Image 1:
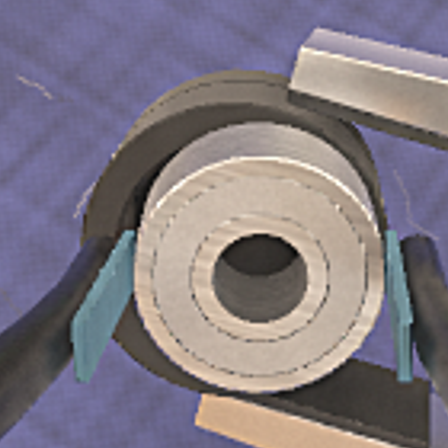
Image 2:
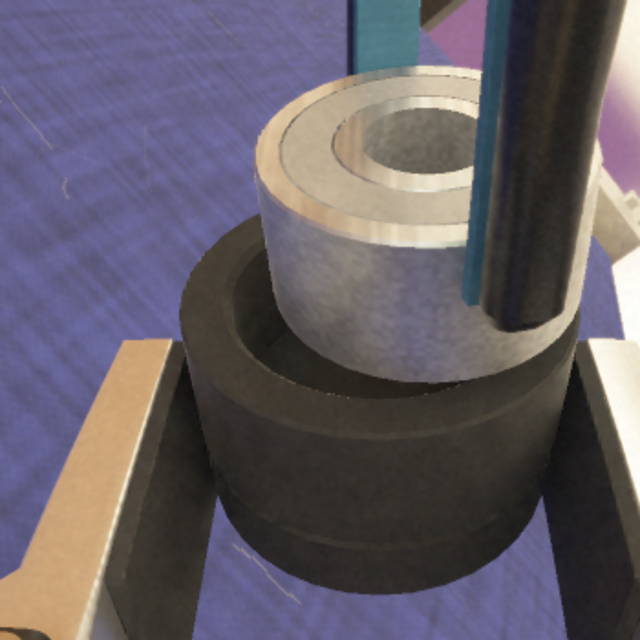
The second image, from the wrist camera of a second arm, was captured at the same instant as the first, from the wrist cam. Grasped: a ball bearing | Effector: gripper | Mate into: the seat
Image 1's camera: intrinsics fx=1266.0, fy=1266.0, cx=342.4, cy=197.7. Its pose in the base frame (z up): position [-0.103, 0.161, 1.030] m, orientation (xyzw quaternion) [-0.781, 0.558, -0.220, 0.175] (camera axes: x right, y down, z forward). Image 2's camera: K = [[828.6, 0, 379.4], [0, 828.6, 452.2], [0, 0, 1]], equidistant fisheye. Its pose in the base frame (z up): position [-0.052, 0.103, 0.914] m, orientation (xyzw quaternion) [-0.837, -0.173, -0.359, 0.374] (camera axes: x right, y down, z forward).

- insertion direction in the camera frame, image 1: [-0.03, -0.26, 0.96]
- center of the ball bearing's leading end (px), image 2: (427, 269)
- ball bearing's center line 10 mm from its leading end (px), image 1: (259, 264)
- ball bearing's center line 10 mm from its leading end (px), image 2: (427, 183)
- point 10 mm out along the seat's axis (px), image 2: (379, 203)
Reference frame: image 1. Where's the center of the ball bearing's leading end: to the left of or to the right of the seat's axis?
right
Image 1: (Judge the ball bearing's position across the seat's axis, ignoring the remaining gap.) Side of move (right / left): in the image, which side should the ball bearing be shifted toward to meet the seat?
Left
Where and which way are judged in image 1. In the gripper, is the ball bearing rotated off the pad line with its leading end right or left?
left
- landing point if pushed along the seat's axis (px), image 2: (426, 299)
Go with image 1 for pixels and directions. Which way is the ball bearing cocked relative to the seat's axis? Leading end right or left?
left
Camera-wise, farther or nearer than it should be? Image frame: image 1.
Nearer
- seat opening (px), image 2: (379, 287)
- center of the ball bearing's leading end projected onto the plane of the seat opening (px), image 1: (260, 227)
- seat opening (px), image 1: (236, 255)
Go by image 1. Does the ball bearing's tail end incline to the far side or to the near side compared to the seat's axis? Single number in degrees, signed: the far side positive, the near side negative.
3
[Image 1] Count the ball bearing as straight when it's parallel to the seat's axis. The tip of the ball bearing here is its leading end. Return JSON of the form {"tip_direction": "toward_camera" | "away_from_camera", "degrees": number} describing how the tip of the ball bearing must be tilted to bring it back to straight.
{"tip_direction": "away_from_camera", "degrees": 3}
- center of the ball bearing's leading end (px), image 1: (259, 235)
